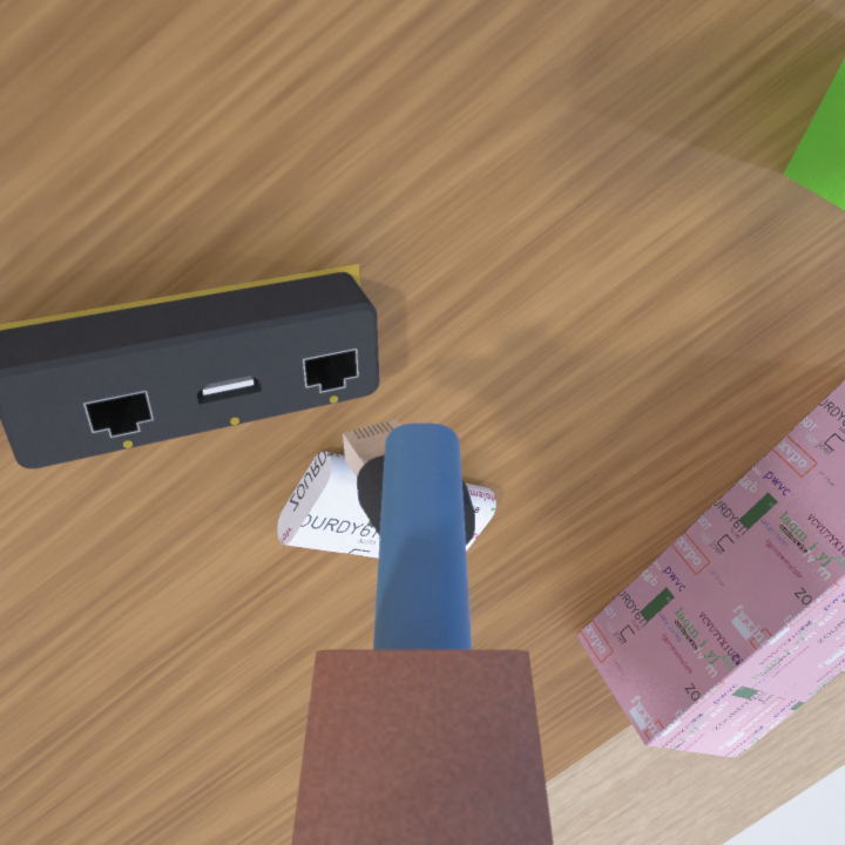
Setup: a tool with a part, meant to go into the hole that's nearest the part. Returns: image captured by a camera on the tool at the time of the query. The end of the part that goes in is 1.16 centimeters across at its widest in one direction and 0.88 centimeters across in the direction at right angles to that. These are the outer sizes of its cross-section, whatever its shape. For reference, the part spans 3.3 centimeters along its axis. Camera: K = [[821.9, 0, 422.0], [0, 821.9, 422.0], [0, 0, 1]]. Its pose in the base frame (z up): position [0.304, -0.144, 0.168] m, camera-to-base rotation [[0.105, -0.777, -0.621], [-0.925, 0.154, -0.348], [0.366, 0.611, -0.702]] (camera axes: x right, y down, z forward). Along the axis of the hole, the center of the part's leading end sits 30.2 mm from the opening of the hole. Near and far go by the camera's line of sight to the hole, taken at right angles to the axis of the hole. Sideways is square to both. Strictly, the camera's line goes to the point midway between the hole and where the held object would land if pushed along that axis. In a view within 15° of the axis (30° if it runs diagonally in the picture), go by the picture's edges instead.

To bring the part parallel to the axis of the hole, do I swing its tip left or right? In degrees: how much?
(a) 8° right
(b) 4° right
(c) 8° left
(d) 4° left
b
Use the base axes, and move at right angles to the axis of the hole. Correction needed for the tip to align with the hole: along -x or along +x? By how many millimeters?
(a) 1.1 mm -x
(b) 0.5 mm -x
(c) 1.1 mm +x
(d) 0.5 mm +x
a
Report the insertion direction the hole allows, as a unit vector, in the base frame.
[-0.07, -0.01, -1.00]
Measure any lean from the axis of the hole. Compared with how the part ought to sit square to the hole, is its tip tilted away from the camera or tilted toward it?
Away from the camera
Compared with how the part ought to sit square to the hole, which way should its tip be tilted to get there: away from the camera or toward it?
Toward it
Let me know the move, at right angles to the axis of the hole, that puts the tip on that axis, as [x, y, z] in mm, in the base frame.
[-1.1, -0.6, 0.1]
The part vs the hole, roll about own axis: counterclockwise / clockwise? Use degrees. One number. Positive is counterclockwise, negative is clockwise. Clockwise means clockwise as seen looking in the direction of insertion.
0
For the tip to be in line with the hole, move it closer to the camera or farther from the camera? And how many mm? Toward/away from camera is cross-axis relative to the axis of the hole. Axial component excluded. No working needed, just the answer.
Farther, 1.2 mm
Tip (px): (370, 438)
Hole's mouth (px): (331, 368)
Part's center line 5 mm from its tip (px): (379, 451)
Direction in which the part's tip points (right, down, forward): [-0.40, -0.47, 0.79]
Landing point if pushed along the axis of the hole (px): (328, 364)
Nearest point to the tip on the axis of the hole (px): (373, 442)
